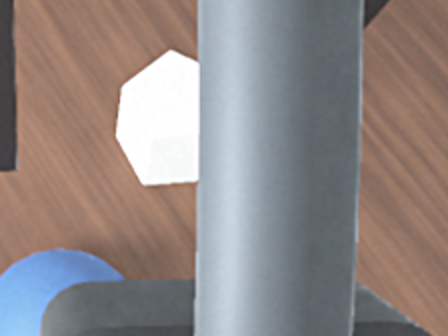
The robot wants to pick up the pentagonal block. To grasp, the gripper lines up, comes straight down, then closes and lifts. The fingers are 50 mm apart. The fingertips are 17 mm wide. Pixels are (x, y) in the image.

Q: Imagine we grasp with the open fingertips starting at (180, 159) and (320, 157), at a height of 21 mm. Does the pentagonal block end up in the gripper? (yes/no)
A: no
